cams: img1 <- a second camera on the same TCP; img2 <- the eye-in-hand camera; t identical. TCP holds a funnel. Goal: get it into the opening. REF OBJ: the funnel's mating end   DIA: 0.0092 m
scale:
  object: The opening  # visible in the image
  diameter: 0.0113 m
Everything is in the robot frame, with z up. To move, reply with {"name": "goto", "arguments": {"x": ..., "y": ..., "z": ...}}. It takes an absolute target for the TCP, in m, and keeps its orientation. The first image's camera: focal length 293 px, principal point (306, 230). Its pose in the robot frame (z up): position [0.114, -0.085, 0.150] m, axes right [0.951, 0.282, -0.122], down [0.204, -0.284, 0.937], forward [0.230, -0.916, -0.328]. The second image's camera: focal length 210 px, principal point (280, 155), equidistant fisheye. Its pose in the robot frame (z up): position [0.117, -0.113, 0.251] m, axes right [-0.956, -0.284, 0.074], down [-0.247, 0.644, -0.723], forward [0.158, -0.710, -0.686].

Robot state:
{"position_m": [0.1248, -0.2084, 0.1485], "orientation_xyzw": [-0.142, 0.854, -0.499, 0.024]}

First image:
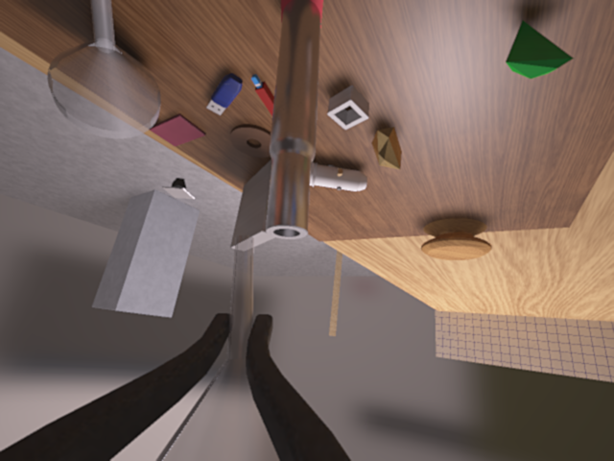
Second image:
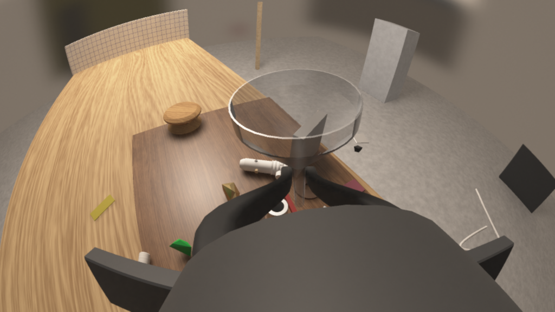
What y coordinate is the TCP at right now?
-0.2084 m

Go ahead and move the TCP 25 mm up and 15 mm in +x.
{"name": "goto", "arguments": {"x": 0.1398, "y": -0.2084, "z": 0.1735}}
